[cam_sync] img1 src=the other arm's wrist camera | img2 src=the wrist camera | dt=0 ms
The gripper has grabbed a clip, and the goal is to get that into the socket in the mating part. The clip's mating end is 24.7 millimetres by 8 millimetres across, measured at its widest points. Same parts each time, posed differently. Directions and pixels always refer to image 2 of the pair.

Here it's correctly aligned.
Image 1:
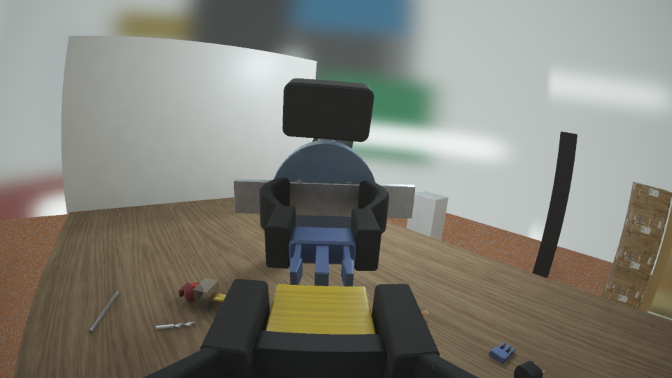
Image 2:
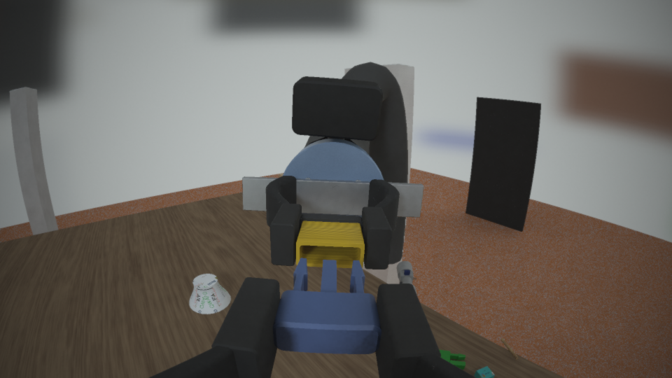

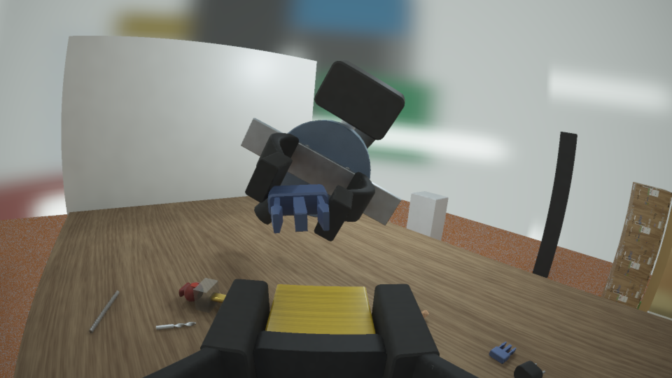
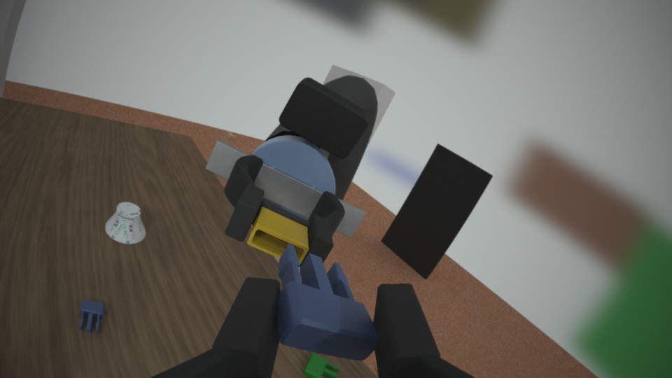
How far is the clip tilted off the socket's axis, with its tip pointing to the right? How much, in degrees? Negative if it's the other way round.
-7

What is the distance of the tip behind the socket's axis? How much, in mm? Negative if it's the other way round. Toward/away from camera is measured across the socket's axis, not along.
-11

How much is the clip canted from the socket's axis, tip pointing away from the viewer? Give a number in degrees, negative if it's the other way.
-3

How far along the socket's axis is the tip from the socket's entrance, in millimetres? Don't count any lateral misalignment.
31 mm

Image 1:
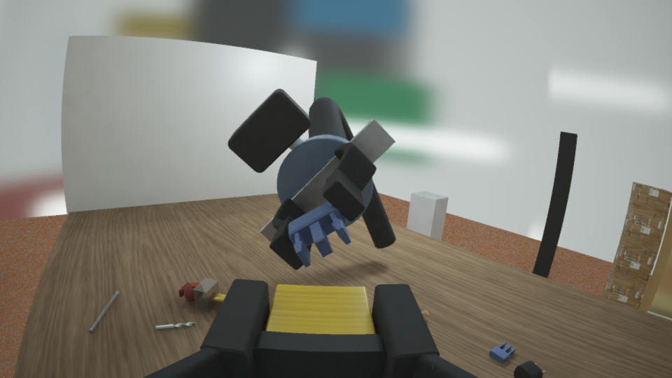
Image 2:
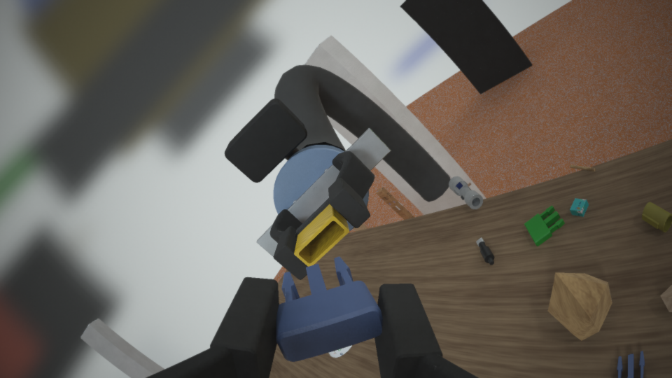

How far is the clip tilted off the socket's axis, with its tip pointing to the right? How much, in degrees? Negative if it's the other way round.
-7

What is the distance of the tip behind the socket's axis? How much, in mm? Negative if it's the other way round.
-2

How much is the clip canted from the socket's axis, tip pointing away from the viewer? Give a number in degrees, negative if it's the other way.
4

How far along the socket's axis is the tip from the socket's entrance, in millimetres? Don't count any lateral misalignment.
34 mm
